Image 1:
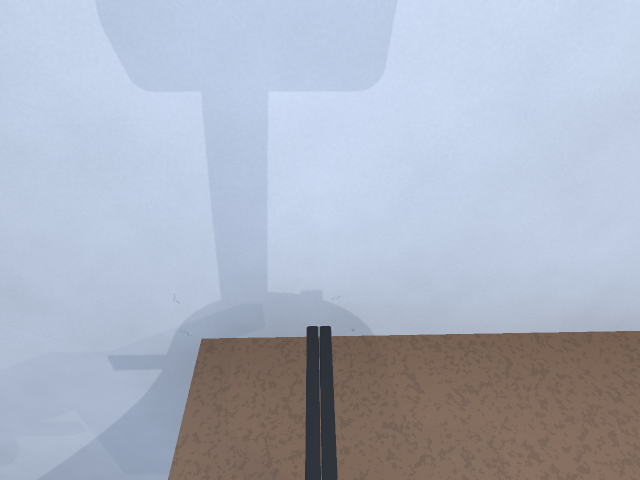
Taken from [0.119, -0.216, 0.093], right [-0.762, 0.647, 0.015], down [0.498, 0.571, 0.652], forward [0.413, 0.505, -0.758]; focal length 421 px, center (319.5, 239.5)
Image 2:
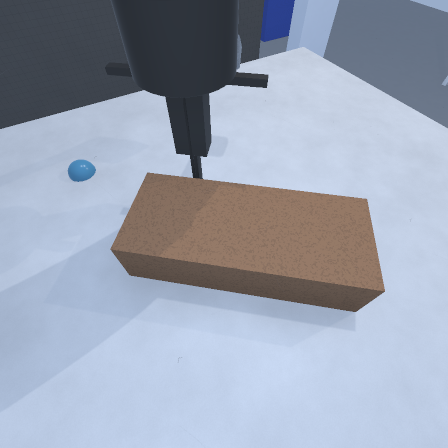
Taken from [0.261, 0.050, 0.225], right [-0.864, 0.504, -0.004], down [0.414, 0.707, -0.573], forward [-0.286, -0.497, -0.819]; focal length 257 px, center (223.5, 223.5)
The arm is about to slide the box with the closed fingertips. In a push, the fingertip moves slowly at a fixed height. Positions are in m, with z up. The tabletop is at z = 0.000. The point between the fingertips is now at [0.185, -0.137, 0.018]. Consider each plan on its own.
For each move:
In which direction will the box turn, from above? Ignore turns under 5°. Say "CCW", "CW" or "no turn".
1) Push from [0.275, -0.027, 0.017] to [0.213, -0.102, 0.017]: CW
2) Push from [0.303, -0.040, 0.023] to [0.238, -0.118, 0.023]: CW
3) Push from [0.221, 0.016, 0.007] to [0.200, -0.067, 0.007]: CW
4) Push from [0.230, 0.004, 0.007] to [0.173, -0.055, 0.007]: no turn
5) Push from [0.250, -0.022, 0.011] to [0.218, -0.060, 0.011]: CW
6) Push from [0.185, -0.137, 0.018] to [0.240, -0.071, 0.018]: CCW
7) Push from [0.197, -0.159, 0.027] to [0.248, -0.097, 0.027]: CCW
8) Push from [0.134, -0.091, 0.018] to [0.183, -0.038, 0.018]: CW
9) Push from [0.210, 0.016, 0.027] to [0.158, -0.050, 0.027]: CCW
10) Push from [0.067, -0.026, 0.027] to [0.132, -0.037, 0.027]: CW
